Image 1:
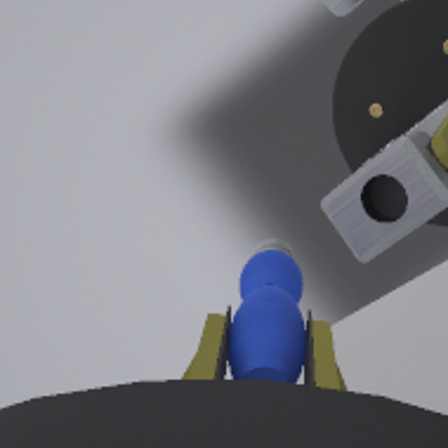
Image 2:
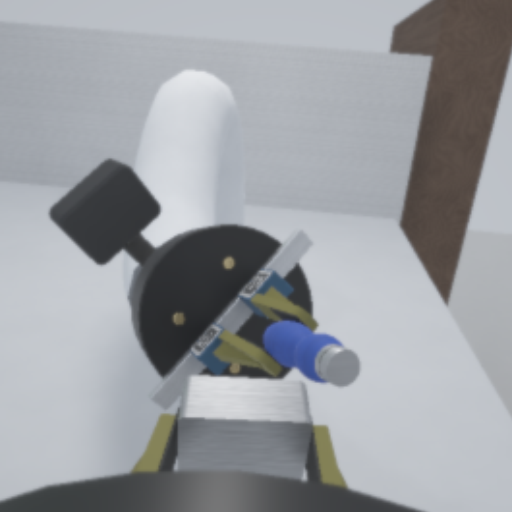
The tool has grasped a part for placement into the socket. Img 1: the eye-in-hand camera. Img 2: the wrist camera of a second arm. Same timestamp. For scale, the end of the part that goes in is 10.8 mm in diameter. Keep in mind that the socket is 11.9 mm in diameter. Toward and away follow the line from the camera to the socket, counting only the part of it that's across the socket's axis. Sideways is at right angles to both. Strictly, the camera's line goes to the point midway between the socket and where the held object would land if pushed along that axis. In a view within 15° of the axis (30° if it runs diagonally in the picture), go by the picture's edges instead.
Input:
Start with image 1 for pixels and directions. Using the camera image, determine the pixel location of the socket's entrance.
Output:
(383, 199)
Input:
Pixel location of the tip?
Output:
(273, 257)
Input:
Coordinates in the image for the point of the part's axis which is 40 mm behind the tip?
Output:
(266, 349)
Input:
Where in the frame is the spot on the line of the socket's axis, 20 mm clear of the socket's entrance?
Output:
(349, 216)
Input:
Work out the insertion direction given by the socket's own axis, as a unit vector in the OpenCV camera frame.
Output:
[0.50, -0.20, 0.84]
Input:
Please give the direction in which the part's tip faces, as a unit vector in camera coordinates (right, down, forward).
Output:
[0.02, -0.37, 0.93]
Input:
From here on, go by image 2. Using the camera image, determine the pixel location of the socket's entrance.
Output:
(237, 402)
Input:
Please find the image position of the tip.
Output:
(344, 368)
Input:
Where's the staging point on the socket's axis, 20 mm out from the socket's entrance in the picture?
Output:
(238, 354)
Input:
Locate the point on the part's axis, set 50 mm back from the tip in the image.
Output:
(276, 337)
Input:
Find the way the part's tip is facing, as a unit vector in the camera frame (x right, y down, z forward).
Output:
[0.35, 0.14, -0.93]
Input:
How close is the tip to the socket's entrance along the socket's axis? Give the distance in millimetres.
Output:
11 mm
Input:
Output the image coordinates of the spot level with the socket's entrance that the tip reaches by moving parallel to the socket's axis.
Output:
(351, 395)
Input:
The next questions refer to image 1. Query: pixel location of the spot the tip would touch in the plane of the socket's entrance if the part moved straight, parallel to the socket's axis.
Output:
(294, 246)
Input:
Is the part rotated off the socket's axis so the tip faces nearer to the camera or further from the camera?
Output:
Further
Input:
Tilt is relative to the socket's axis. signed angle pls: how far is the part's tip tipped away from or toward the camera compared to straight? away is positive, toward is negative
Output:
+22°
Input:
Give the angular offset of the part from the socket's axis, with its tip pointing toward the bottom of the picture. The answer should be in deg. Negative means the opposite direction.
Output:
-22
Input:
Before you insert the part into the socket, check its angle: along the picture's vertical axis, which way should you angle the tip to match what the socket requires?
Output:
Down
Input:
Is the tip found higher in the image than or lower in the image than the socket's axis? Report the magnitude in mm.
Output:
0 mm
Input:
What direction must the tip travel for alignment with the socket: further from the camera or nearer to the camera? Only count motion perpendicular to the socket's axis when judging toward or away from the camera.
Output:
Nearer
